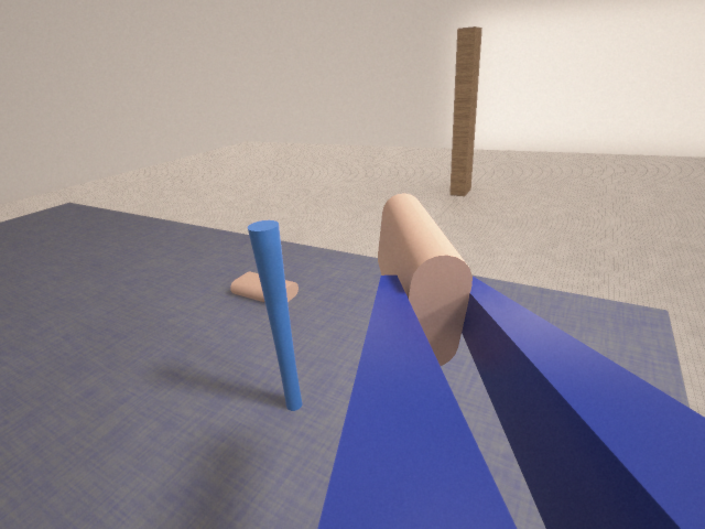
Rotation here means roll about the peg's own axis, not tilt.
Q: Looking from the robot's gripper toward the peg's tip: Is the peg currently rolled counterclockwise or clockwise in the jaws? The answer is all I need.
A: clockwise
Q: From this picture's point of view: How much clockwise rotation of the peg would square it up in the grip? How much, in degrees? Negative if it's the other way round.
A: -4
